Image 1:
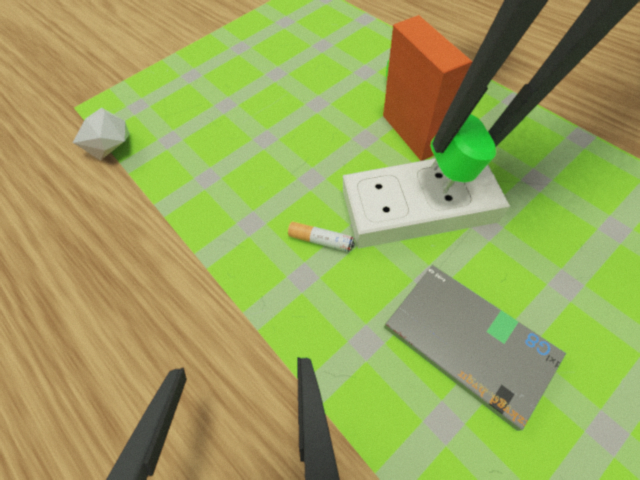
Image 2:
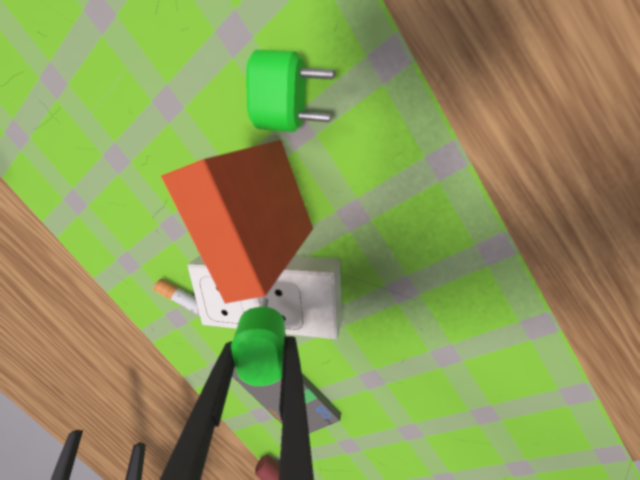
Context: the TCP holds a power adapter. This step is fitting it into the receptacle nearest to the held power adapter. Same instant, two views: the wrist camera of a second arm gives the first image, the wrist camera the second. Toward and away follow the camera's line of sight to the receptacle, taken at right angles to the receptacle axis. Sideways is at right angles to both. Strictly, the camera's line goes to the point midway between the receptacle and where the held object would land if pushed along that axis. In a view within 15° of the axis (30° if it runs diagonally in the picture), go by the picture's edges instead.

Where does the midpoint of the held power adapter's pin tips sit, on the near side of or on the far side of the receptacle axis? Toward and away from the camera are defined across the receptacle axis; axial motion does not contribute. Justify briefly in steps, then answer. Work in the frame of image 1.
Image 1: leading end at (438, 179), receptacle at (443, 186)
Image 2: leading end at (266, 313), receptacle at (280, 305)
Let g be the gap along the axis, d the offset away from image 1's camera, and s the offset to the right in image 1
s ≈ -4.6 mm
In image 1 it looks 3.2 mm out along the axis: 0.64 g + 0.77 d + 0.01 s = 3.2
In image 2 it looks 7.8 mm out along the axis: 0.65 g - 0.76 d + 0.02 s = 7.8
Solving: g = 8.7 mm, d = -3.0 mm
Answer: near side

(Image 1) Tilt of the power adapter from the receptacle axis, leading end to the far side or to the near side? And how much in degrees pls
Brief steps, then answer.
Leading end at (438, 179)
30 mm back along its center line: (463, 145)
If it were straight, that would be at (449, 146)
The difference has a component of 6.0 px to the far side
At about 1.31 px/mm, that's 6.0 / 1.31 = 4.6 mm
Its tail end leans asin(4.6 / 30) = 9° that way, so its leading end points to the near side
Answer: near side, 9°

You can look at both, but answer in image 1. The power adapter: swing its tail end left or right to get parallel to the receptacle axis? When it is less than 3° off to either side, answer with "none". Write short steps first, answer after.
Leading end at (438, 179)
30 mm back along its center line: (463, 145)
If it were straight, that would be at (449, 146)
The difference has a component of 13.0 px right
At about 1.82 px/mm, that's 13.0 / 1.82 = 7.1 mm
Its tail end leans asin(7.1 / 30) = 14° that way, so its leading end points left
Answer: left

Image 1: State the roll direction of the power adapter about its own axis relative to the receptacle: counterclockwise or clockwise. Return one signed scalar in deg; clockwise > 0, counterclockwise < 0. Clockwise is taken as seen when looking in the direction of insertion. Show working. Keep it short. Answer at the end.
Across its leading end, its midline runs from (432, 165) to (444, 194)
Matched to the receptacle, that would run from (432, 165) to (444, 194)
So it's rolled about 0°
Answer: 0
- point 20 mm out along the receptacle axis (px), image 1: (450, 166)
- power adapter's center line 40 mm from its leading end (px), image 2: (258, 362)
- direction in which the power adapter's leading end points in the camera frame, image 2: [-0.06, -0.38, 0.92]
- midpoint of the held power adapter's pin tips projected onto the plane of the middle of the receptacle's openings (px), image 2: (272, 305)
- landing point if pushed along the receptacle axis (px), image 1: (435, 188)

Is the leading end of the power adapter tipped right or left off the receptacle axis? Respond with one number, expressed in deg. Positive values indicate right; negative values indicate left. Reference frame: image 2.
-14

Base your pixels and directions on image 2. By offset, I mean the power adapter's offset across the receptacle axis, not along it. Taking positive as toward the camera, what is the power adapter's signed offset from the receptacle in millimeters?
-2.9 mm

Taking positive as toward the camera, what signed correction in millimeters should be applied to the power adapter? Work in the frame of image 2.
+2.9 mm
